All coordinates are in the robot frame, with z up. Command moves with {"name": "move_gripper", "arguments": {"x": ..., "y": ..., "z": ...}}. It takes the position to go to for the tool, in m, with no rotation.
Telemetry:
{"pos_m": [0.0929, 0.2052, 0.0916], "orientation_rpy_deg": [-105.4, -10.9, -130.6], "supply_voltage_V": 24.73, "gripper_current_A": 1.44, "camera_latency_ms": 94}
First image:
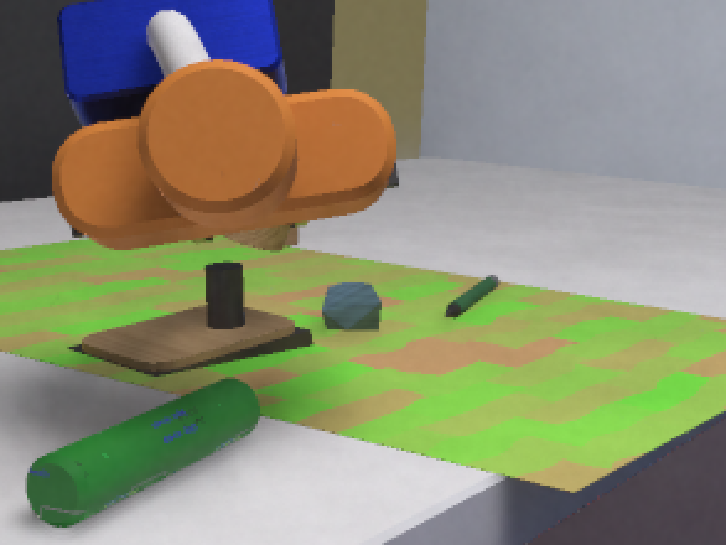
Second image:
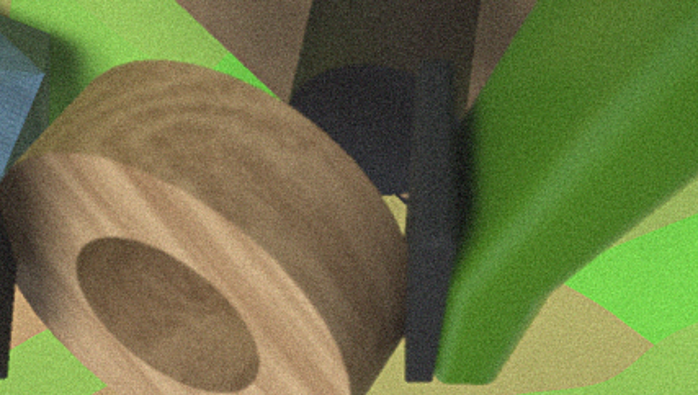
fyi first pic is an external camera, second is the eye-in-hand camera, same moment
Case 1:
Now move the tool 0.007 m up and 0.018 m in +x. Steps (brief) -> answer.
Now at [0.0929, 0.2052, 0.0916]
Move by [0.0180, 0.0000, 0.0070]
x: 0.0929 + 0.0180 = 0.1109
y: 0.2052 + 0.0000 = 0.2052
z: 0.0916 + 0.0070 = 0.0986
Answer: {"name": "move_gripper", "arguments": {"x": 0.1109, "y": 0.2052, "z": 0.0986}}
